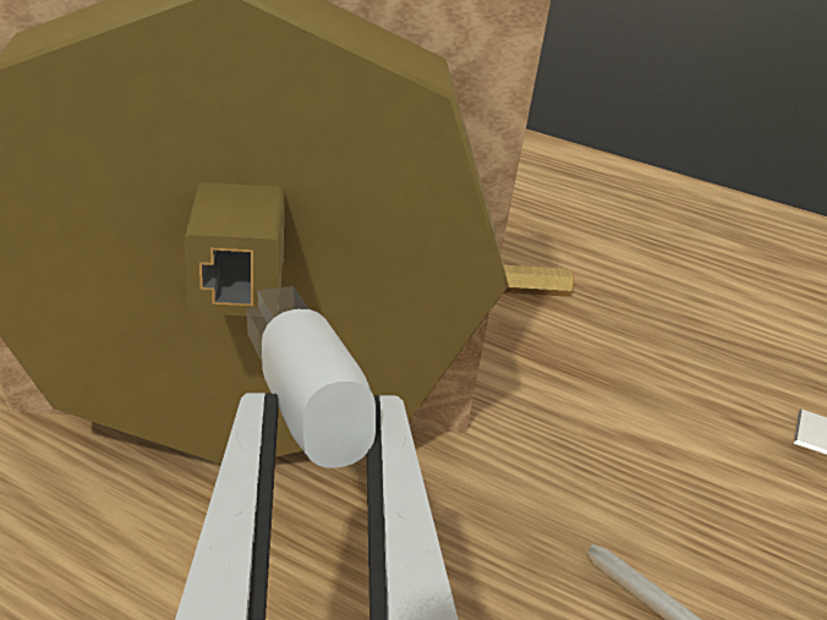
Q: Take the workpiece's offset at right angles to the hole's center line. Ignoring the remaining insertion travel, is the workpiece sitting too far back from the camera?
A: Yes.

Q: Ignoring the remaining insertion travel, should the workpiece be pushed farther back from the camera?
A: No.

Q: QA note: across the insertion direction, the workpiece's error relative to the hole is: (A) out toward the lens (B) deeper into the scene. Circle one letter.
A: B

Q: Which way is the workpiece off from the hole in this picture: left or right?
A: right

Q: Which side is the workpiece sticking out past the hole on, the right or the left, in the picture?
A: right

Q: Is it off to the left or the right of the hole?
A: right

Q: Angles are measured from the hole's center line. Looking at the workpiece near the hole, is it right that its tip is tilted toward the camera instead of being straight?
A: No

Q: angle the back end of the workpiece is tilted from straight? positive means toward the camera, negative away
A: +17°

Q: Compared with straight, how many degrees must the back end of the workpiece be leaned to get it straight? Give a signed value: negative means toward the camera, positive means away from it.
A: +17°

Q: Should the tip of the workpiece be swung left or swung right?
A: It should be swung right.
